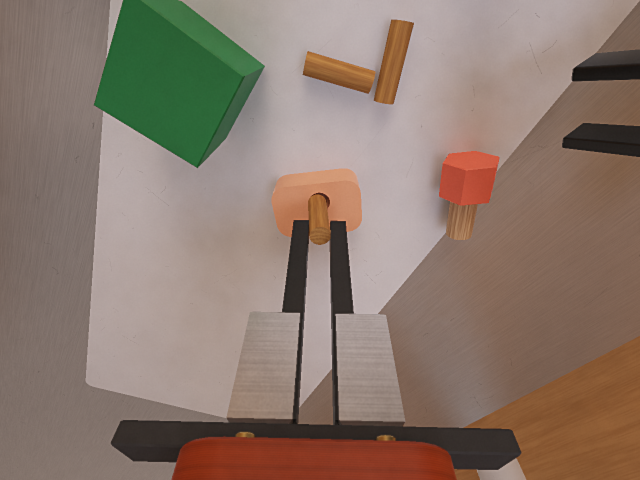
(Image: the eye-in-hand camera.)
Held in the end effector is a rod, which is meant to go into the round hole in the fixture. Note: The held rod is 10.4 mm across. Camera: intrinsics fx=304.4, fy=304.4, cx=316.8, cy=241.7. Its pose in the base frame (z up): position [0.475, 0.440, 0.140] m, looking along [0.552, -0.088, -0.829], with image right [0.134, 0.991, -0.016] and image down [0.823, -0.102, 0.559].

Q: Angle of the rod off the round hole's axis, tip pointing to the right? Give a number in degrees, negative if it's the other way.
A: -3
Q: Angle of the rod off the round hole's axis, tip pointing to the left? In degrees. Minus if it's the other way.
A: 3
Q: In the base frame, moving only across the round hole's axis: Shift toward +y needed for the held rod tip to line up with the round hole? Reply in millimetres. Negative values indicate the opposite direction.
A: 1.3
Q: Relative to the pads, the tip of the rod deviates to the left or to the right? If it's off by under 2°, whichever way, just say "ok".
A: left
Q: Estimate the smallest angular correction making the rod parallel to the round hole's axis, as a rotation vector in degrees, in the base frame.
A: [3, -2, 0]
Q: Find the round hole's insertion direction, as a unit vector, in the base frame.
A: [0.00, 0.00, -1.00]
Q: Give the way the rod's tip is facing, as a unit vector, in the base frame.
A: [-0.03, -0.06, -1.00]
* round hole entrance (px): (319, 202)
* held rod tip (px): (317, 202)
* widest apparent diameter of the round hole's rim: 21 px
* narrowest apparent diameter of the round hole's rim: 19 px
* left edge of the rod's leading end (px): (307, 202)
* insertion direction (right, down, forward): [0.02, -0.56, 0.83]
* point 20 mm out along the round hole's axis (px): (319, 219)
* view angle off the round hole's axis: 27°
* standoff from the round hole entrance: 0.5 mm
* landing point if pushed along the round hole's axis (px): (317, 202)
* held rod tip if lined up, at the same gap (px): (319, 202)
